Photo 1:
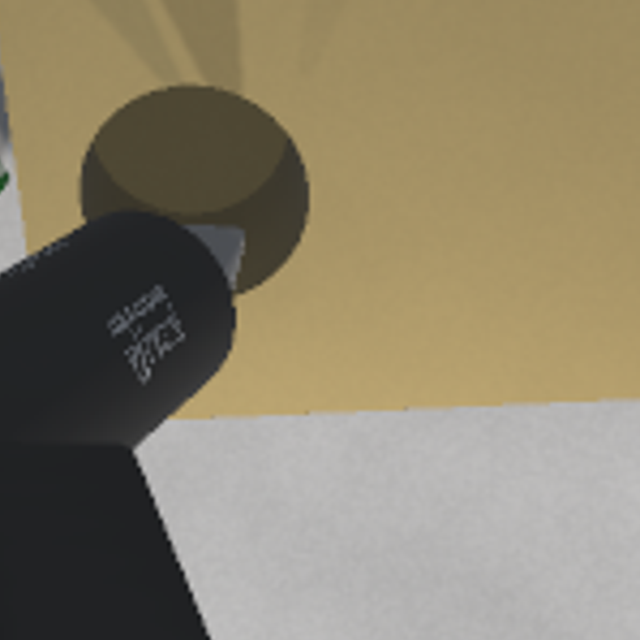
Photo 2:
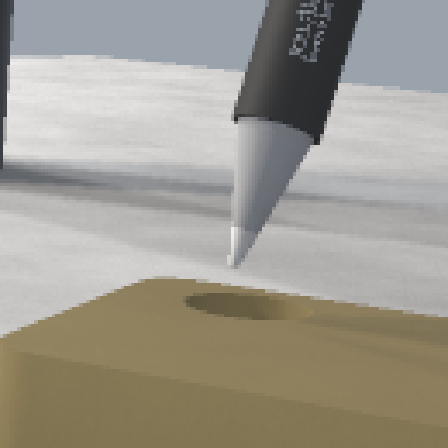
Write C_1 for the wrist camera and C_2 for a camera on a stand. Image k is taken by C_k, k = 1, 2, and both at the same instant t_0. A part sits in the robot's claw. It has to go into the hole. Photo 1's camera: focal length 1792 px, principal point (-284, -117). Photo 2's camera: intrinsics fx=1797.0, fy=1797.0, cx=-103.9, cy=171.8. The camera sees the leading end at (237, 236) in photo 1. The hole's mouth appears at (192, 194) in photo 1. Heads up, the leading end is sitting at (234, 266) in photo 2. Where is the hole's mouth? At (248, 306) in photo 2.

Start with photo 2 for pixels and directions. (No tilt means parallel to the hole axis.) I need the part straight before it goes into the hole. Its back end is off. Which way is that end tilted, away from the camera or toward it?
Away from the camera.
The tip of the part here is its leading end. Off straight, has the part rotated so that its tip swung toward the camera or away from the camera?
Toward the camera
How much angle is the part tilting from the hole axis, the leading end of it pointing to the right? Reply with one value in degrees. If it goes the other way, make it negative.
-11.8
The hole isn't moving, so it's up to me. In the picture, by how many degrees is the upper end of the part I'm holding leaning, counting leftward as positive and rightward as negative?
-11.8°
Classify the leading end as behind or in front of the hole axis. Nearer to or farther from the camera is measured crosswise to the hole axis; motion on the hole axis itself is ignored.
In front
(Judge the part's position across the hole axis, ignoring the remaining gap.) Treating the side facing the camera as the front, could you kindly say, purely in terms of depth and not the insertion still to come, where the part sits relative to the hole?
In front of it
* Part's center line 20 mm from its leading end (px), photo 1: (153, 296)
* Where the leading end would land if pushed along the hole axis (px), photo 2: (230, 308)
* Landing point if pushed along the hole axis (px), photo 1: (233, 210)
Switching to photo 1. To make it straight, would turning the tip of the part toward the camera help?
Yes
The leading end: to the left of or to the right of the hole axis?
Right
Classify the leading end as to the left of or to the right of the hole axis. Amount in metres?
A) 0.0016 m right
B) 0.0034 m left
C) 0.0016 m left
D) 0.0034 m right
D
